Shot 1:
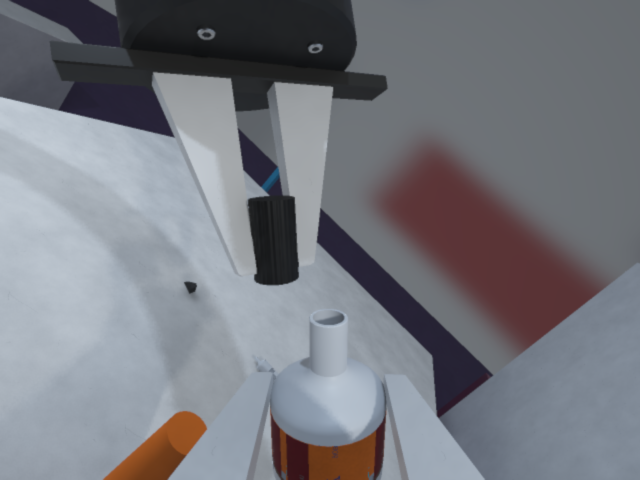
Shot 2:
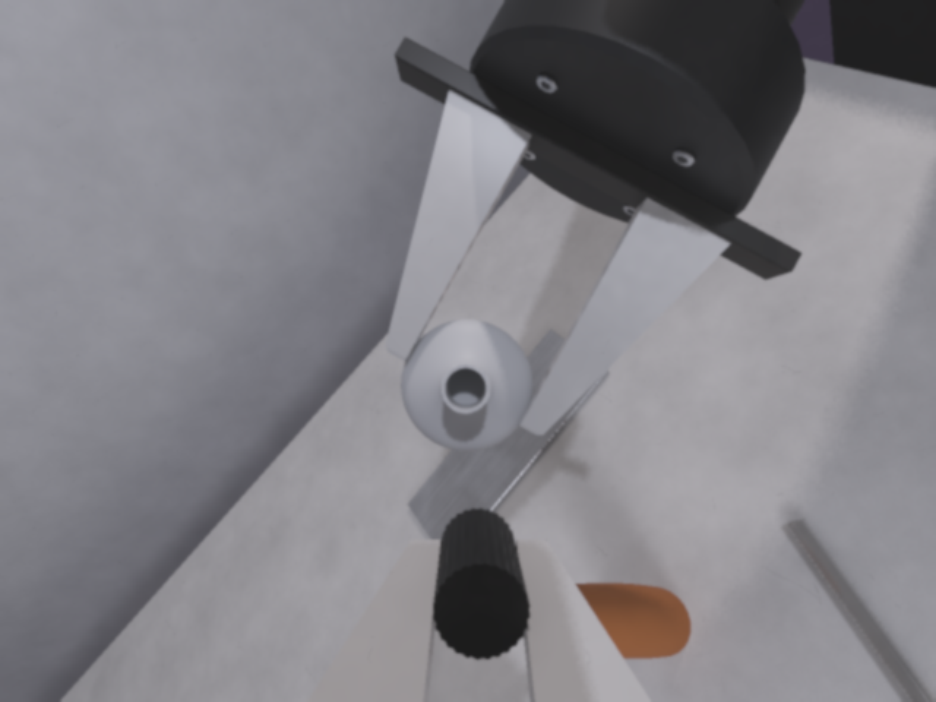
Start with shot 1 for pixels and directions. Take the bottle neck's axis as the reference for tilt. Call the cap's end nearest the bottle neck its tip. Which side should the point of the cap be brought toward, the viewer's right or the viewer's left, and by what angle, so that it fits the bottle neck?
The viewer's left, 1.9°
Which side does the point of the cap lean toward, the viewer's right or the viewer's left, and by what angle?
The viewer's right, 1.9°
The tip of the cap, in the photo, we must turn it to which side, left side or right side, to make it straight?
left
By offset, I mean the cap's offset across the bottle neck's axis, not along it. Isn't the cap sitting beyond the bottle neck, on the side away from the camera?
Yes
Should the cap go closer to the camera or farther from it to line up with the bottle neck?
Closer
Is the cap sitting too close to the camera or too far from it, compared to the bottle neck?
Too far
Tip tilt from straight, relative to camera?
2.7° toward the camera.
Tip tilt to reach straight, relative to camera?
2.7° away from the camera.
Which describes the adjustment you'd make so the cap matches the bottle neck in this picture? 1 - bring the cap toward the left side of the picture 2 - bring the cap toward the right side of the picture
2
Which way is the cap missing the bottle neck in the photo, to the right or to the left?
It's missing it to the left.
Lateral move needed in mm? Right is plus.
15.5 mm
